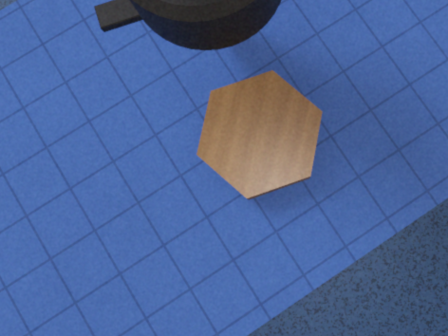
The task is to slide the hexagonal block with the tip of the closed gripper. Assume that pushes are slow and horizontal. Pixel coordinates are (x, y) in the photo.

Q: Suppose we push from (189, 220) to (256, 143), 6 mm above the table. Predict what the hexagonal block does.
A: It slides along with almost no turn.
